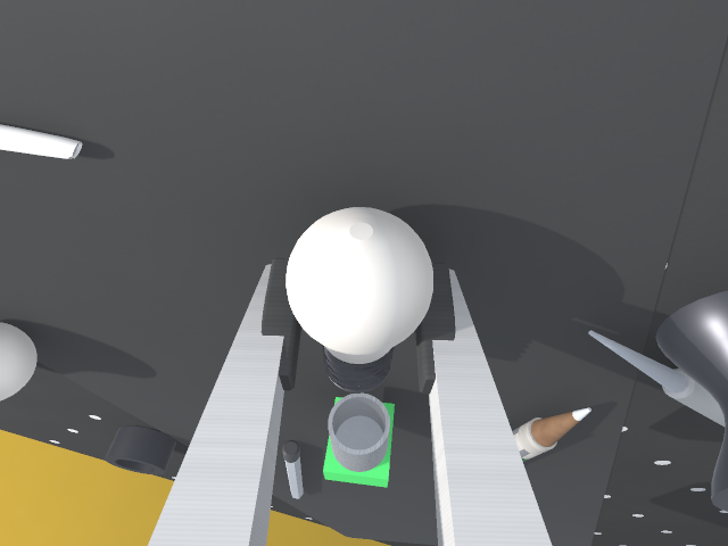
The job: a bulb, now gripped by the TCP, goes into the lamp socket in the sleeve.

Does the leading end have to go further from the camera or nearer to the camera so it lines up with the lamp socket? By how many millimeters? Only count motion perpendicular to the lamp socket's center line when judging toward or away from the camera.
0.2 mm further
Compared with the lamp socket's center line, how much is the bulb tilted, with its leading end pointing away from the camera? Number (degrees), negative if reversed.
1.3
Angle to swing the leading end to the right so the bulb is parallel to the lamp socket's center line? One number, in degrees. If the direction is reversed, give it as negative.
1.5
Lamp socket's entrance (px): [359, 422]
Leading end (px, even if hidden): [357, 363]
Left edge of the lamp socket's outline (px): [332, 423]
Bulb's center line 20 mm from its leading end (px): [358, 321]
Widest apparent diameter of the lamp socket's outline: 53 px
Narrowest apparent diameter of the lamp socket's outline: 53 px
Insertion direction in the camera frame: [0.00, 0.63, 0.78]
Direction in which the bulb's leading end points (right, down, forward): [-0.02, 0.61, 0.79]
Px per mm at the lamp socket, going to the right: 3.1
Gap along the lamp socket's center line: 41.5 mm
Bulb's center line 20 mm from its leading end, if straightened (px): [356, 320]
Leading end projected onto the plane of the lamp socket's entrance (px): [359, 422]
